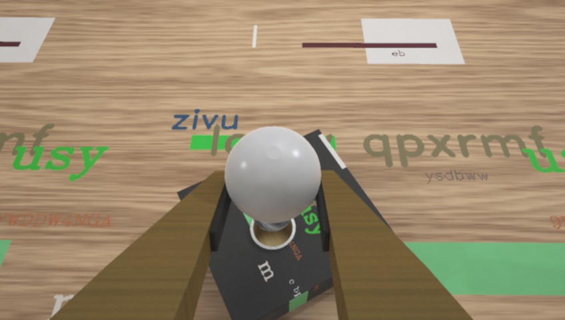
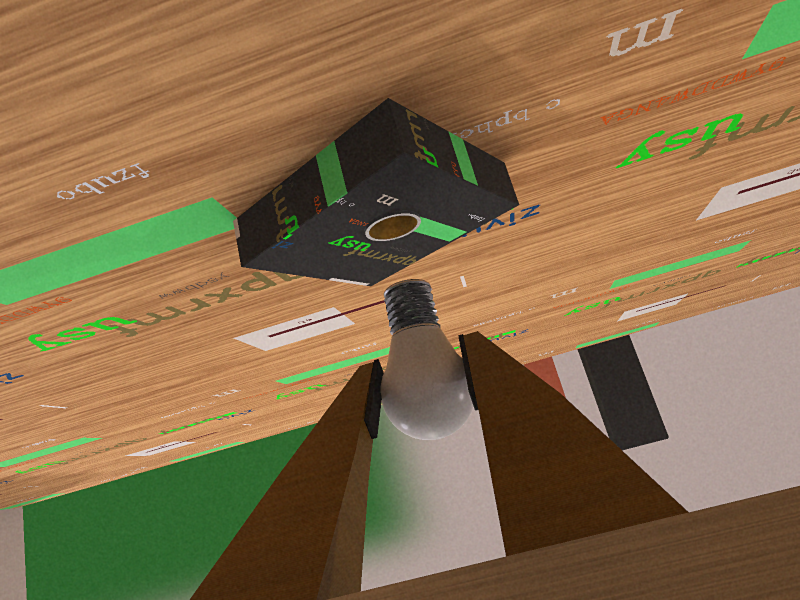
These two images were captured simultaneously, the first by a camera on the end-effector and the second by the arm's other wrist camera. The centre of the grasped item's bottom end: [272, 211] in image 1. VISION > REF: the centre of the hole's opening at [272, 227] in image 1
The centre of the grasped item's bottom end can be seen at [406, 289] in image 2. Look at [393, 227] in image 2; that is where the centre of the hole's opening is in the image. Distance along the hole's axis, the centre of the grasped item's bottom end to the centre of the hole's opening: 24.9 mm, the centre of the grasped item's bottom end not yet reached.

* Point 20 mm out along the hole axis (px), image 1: [271, 208]
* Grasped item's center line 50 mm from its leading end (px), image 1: [273, 153]
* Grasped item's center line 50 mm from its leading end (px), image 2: [437, 435]
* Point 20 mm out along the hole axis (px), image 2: [407, 278]
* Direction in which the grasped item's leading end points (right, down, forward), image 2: [-0.18, -0.91, 0.38]
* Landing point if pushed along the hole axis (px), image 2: [389, 224]
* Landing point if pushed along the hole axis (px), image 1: [274, 234]
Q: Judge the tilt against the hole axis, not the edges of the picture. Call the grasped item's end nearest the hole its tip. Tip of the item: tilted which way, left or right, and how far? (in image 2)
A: 3° to the right
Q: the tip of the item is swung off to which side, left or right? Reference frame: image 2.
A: right
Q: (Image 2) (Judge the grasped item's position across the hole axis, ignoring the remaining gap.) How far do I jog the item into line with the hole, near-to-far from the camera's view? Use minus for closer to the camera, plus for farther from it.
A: +3.5 mm
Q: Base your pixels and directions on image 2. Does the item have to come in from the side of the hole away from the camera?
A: No
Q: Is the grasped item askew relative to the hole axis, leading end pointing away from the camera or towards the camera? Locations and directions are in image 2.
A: Away
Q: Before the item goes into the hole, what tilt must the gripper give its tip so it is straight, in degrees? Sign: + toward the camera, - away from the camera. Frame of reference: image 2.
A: +5°
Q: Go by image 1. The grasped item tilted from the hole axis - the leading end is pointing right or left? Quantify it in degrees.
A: Left, 2°
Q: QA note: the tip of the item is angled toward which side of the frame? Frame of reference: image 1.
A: Left
